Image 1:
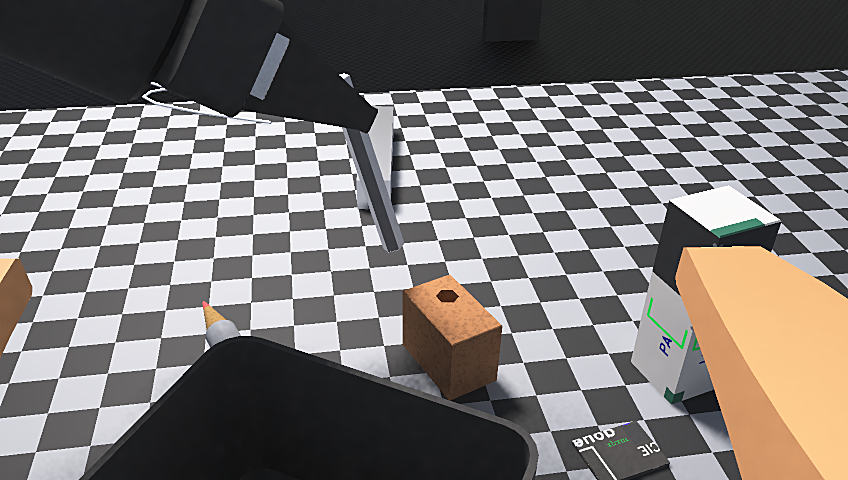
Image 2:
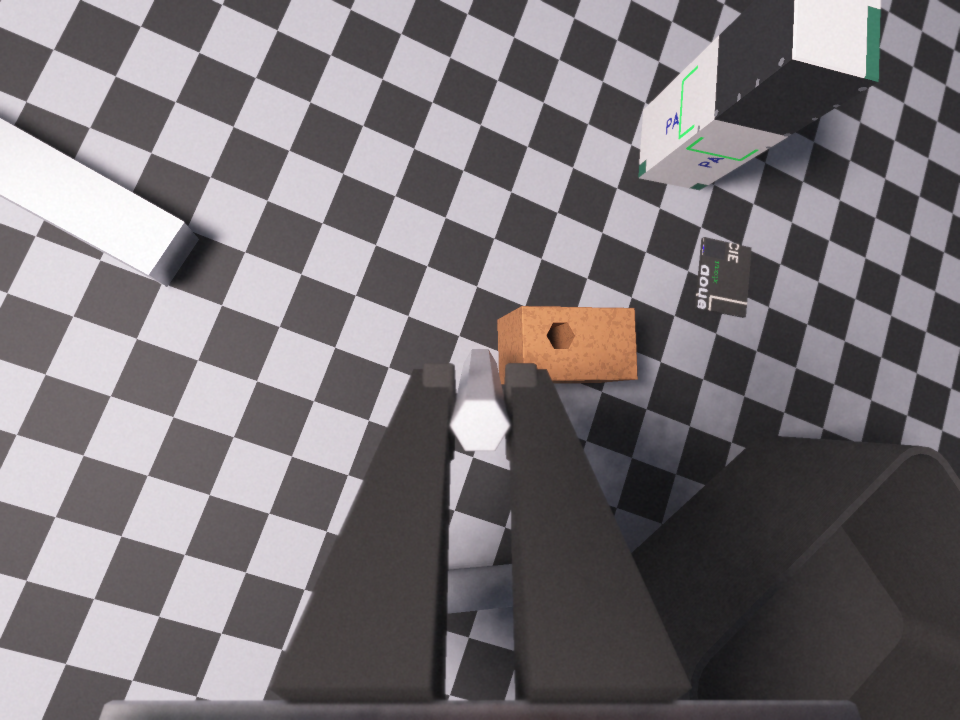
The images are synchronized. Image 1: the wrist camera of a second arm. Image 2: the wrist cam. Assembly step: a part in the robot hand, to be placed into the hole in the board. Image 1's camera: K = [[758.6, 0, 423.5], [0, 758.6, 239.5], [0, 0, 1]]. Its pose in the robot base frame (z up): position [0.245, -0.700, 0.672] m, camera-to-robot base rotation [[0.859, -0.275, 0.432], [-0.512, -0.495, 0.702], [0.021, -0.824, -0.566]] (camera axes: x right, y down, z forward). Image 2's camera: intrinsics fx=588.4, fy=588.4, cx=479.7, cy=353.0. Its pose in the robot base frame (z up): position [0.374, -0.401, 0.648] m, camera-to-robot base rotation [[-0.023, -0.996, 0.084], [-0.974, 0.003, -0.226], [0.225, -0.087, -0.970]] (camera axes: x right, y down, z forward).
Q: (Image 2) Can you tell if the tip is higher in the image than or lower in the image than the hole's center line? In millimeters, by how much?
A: lower, 0.5 mm
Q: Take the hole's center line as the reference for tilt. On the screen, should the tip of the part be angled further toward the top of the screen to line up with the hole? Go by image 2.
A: No
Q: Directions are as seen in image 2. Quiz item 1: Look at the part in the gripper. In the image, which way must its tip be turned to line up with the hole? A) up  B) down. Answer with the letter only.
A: B
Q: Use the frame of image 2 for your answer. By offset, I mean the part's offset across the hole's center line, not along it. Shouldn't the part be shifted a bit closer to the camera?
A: No
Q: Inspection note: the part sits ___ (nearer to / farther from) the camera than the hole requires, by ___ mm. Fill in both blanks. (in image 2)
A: Nearer to, 33.4 mm
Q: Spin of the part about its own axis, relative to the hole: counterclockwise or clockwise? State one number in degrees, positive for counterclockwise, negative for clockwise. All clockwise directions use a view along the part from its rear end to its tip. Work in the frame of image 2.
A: 0
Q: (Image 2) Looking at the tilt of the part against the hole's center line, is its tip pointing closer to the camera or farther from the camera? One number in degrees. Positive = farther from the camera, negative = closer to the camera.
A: 16
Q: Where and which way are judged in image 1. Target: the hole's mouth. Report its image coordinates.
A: (447, 296)
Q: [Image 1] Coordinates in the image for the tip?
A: (394, 246)
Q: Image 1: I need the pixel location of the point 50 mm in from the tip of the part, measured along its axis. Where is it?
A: (362, 151)
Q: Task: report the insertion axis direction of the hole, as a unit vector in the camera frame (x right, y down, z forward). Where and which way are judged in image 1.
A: [-0.02, 0.82, 0.57]
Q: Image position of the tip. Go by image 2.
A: (480, 363)
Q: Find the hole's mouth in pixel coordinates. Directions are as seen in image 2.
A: (560, 335)
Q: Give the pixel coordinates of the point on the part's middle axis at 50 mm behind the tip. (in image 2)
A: (480, 391)
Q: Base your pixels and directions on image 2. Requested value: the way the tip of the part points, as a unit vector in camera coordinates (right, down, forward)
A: [0.00, -0.11, 0.99]
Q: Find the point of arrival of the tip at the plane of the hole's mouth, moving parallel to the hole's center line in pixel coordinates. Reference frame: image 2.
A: (472, 365)
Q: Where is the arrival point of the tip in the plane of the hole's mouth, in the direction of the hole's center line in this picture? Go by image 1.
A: (394, 266)
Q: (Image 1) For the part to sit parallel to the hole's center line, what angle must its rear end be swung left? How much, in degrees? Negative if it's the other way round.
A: -17
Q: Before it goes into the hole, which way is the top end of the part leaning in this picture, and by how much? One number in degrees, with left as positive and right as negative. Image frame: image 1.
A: 17°
